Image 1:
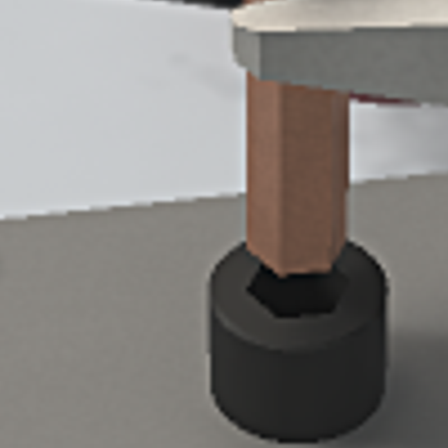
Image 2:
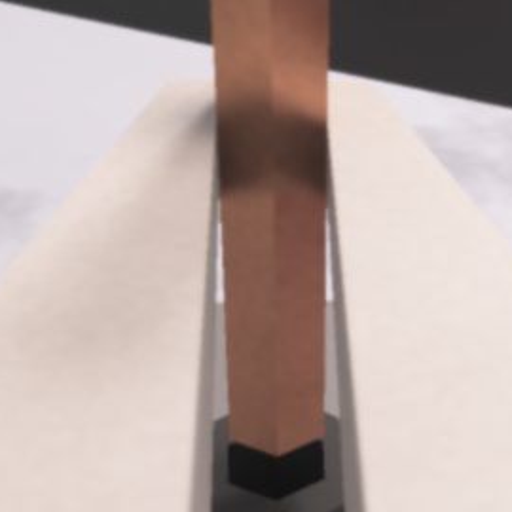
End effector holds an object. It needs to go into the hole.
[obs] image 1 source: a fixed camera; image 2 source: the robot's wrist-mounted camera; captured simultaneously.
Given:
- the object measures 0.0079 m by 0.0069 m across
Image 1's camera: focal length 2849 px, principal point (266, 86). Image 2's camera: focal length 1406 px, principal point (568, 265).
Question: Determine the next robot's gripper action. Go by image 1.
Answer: It's lined up and straight, so push it straight in.
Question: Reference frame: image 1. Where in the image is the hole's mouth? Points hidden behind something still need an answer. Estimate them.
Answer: (298, 285)
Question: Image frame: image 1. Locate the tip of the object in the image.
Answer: (297, 247)
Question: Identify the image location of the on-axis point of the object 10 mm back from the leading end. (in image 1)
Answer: (298, 149)
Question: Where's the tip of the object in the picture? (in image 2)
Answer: (277, 424)
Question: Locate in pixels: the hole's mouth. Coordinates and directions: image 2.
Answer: (276, 461)
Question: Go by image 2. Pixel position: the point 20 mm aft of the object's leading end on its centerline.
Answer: (273, 202)
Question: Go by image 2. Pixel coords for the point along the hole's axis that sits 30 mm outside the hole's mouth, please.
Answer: (270, 123)
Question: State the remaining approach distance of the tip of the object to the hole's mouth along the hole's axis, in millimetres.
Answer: 3.8 mm
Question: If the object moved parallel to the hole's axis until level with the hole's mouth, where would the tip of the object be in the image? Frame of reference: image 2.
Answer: (277, 461)
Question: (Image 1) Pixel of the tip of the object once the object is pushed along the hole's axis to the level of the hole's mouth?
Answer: (297, 284)
